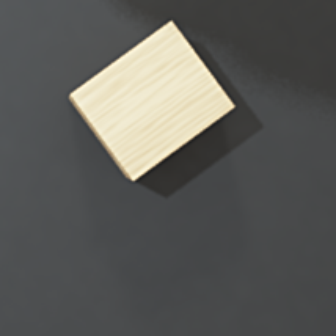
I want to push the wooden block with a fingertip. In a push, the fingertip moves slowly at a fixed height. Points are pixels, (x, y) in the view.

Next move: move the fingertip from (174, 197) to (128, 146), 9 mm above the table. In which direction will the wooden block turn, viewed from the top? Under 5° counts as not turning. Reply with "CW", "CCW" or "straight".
CW
